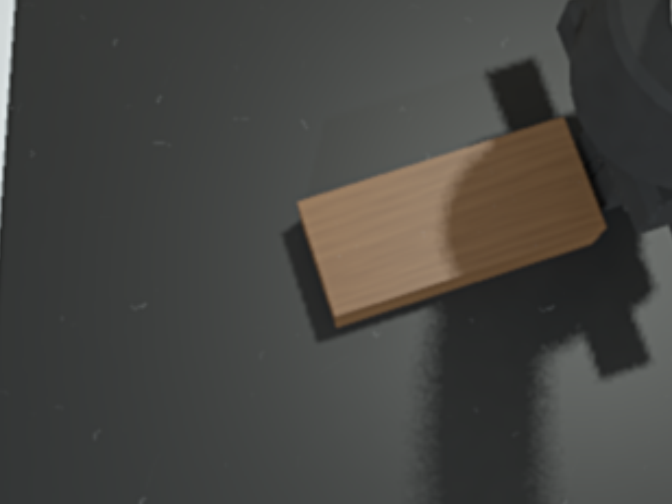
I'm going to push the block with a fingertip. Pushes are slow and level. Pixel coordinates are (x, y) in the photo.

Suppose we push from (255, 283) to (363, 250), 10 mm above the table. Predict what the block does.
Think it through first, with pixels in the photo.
In the photo, it goes mostly right.
The center of mass is at (448, 223).
The push's line passes through the center of mass.
Pushing right, through the center of mass, slides it with almost no turn.
Answer: It slides along with almost no turn.
